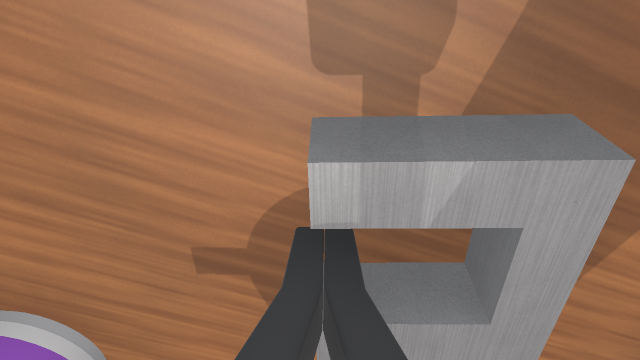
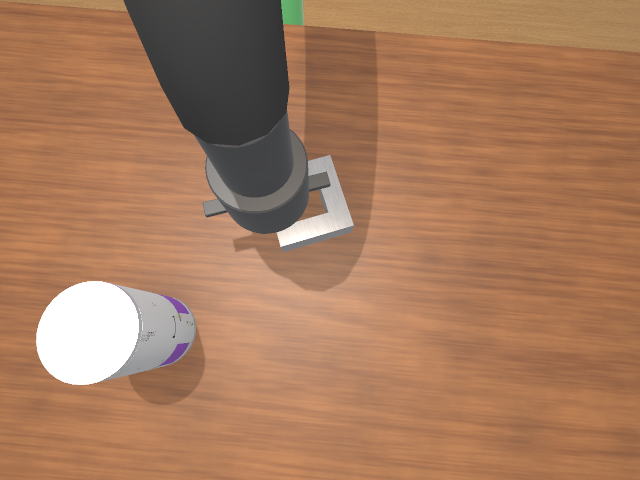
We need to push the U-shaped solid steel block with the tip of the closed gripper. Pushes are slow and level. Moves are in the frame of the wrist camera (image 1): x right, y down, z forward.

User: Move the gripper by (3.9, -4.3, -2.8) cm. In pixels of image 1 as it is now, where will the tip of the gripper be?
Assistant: (480, 103)

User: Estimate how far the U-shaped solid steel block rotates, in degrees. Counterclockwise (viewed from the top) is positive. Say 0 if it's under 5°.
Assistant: -41
